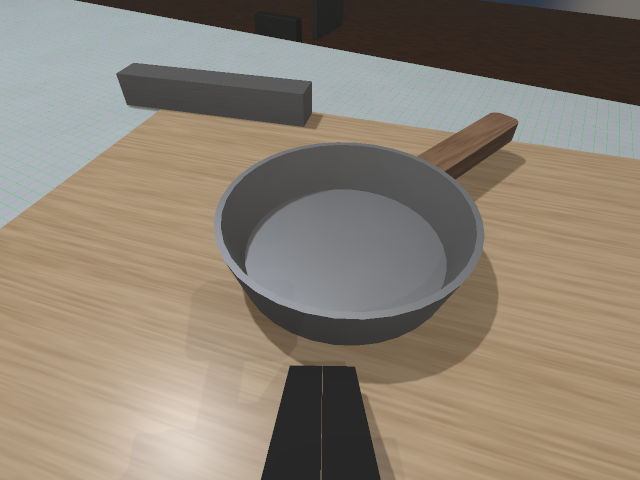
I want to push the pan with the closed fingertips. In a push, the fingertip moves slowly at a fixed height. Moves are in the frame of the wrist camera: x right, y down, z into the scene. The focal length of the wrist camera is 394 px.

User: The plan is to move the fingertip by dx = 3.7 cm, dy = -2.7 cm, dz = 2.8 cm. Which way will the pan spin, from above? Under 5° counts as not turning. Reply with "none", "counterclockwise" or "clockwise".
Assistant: counterclockwise

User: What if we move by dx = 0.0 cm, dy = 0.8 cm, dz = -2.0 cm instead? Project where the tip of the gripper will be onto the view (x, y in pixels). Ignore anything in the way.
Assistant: (322, 430)

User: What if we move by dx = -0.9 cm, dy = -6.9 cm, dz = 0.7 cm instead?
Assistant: (300, 219)
